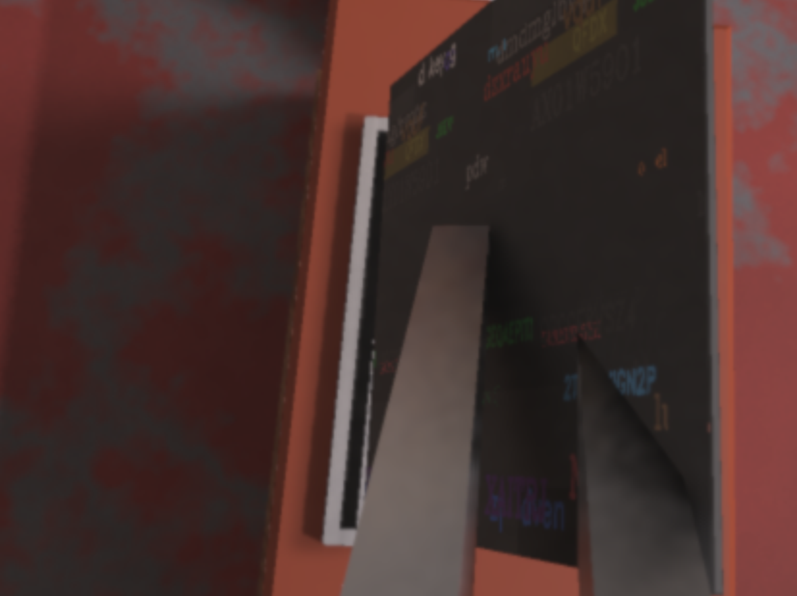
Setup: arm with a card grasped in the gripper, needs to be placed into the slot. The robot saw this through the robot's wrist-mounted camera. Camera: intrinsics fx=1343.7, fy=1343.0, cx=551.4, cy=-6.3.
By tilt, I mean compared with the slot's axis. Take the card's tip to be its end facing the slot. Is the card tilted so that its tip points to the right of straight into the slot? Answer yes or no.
no
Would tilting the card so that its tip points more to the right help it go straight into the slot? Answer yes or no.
yes
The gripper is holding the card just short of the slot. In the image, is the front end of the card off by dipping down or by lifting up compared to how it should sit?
up
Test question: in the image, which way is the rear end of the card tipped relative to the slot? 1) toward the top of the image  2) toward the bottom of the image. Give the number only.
2
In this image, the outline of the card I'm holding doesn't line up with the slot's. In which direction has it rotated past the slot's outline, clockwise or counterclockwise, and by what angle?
Counterclockwise, 2°.
